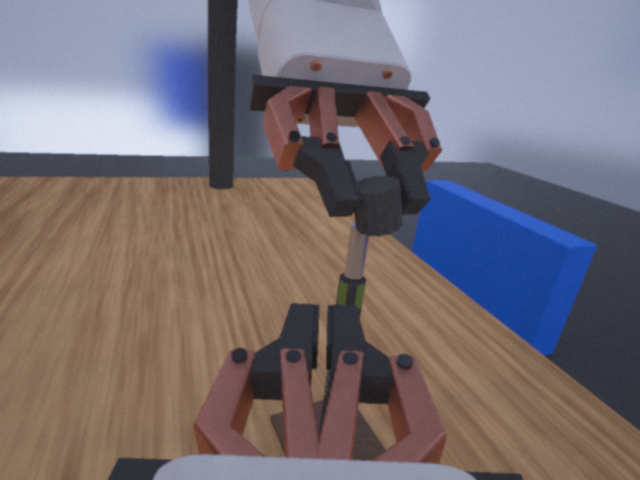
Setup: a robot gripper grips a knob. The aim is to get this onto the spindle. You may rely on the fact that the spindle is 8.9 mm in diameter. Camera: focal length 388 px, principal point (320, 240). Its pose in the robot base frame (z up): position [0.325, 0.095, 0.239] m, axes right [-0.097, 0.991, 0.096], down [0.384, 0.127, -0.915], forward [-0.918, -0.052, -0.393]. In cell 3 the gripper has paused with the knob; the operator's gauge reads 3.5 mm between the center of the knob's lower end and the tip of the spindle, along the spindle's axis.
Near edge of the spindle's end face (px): (360, 224)

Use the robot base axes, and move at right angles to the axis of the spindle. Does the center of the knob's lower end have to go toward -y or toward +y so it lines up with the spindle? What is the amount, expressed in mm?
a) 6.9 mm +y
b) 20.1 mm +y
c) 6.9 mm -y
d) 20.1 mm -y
c
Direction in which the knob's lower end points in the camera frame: [0.16, 0.87, 0.47]

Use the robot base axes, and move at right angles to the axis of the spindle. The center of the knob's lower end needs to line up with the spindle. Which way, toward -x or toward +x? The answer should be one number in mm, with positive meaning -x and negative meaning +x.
11.1
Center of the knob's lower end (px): (379, 225)

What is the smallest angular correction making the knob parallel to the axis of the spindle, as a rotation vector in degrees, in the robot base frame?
[-14, -7, 0]

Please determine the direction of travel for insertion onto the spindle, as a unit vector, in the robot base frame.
[0.00, 0.00, -1.00]
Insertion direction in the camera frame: [-0.10, 0.91, 0.39]

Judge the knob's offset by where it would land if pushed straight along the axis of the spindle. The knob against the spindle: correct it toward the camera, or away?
away

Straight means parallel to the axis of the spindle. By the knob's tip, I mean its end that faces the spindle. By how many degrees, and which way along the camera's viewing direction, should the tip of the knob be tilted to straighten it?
8° toward the camera

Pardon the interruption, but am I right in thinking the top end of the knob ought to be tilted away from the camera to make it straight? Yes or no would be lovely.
Yes

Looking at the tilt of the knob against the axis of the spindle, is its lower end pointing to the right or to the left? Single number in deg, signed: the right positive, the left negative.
14

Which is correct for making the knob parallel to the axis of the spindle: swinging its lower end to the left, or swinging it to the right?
Left
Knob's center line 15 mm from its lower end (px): (375, 191)
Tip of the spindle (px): (361, 222)
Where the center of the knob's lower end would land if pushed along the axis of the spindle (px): (377, 233)
